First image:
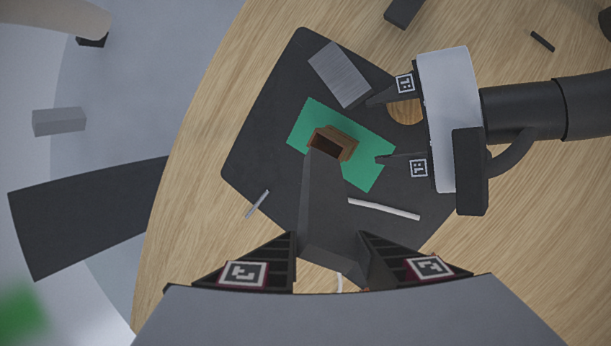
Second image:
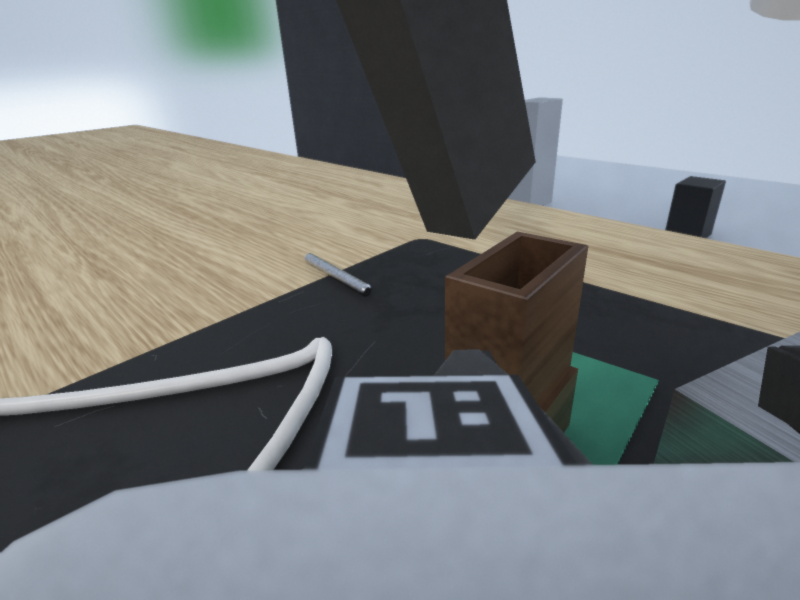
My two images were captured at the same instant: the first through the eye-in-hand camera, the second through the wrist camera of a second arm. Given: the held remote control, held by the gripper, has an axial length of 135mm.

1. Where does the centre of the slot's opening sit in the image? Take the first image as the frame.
(326,146)
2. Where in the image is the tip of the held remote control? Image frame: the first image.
(321,158)
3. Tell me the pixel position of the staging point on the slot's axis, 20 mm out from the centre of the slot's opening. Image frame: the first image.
(320,148)
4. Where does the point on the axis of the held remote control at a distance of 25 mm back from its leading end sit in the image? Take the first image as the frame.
(322,169)
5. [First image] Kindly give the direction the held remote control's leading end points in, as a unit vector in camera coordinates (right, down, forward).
[0.04, -0.44, 0.89]
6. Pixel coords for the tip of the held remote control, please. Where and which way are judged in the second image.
(483,200)
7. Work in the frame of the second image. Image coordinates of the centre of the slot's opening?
(520,259)
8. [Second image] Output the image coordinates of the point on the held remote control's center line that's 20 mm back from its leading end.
(463,128)
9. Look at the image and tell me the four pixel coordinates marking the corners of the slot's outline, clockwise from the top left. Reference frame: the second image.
(462,274), (521,235), (573,246), (520,289)
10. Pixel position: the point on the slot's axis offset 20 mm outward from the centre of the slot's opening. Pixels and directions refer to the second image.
(526,184)
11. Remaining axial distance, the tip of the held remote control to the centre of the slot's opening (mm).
15.7 mm
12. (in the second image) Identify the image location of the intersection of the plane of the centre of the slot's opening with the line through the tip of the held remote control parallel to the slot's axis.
(481,257)
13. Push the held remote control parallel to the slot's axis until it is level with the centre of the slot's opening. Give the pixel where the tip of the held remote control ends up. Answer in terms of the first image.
(326,156)
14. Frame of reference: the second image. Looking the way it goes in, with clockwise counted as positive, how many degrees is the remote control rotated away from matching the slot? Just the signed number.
+2
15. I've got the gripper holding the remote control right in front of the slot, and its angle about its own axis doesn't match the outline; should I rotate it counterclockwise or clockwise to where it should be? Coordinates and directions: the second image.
Rotate it 2° counterclockwise.
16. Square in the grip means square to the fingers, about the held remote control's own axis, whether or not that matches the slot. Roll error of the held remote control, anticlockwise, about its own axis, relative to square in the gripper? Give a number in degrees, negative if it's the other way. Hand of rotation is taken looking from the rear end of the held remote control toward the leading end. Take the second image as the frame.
-26
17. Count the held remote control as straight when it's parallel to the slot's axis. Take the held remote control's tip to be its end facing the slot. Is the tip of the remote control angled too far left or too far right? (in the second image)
Too far right
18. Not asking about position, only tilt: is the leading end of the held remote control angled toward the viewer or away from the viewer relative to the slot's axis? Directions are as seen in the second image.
away
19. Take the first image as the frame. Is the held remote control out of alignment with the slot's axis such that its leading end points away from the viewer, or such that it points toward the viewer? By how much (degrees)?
11 degrees away
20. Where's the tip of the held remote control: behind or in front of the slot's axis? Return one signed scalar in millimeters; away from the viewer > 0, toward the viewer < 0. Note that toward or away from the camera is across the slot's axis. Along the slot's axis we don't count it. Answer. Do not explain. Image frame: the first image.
4.2
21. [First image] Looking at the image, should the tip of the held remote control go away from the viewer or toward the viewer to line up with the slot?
toward
